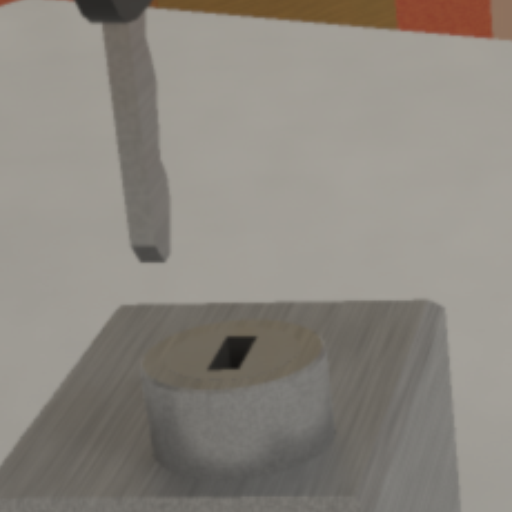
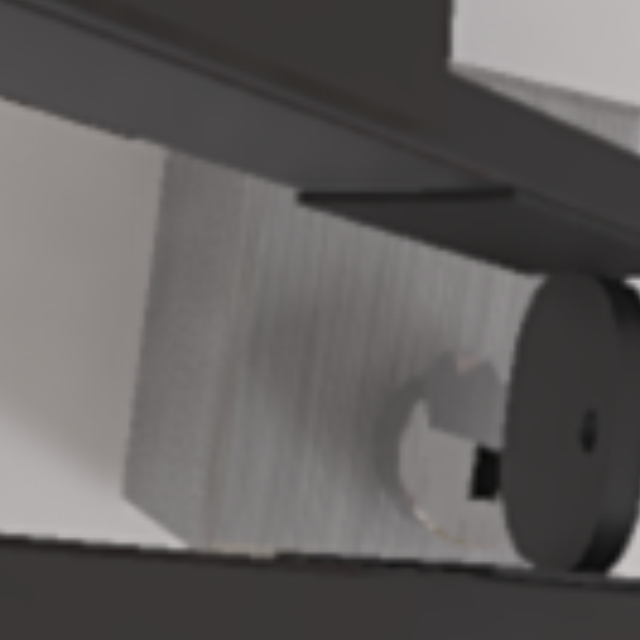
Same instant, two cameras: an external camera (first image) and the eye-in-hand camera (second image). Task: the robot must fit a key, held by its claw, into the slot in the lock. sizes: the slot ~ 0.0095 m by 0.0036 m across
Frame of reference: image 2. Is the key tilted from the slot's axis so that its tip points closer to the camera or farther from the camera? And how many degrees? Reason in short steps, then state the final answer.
If it were straight, the key would be seen about 17° from end-on
It's seen about 18° from end-on
Its back end leans 18 - 17 = 1° farther from the camera, so its tip points closer to the camera
Answer: Closer, 1 degree
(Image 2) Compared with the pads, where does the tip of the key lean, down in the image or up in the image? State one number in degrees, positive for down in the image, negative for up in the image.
-8
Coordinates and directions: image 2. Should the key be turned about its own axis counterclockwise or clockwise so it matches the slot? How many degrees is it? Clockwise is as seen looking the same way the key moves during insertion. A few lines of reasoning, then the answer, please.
Across its tip, its midline runs from [436, 397] to [438, 373]
Matched to the slot, that would run from [435, 397] to [439, 373]
So it's rolled about 2° counterclockwise
Answer: Clockwise, 2 degrees
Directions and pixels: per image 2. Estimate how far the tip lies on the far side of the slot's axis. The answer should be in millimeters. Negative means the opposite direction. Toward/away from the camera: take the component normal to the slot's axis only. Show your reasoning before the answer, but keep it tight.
Image 2: tip at [437, 385], slot at [488, 459]
Image 1: tip at [155, 258], slot at [232, 353]
Let g be the gap along the axis, d the offset away from image 2's camera, and s the offset downward in image 2
s ≈ -6.1 mm
In image 2 it looks -7.7 mm out along the axis: 0.32 g + 0.95 d + 0.04 s = -7.7
In image 1 it looks 11.4 mm out along the axis: 0.93 g - 0.16 d - 0.34 s = 11.4
Solving: g = 8.2 mm, d = -10.6 mm
Answer: -10.6
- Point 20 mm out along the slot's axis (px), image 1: [208, 176]
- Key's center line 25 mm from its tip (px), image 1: [127, 33]
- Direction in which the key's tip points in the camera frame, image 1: [0.03, 0.88, 0.48]
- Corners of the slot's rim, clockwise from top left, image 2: [479, 415], [510, 420], [497, 502], [467, 498]
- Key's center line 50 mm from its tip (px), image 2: [612, 434]
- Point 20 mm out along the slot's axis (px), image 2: [546, 480]
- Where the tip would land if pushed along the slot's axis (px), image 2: [416, 379]
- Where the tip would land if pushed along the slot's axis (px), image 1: [165, 327]
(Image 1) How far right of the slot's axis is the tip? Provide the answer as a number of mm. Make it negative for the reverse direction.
-6.9
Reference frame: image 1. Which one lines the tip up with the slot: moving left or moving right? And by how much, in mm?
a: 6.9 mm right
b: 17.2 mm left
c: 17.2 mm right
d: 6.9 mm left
a
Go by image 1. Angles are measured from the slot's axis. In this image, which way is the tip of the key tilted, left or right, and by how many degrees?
Left, 2 degrees
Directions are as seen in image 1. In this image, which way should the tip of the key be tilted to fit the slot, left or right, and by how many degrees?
Right, 2 degrees
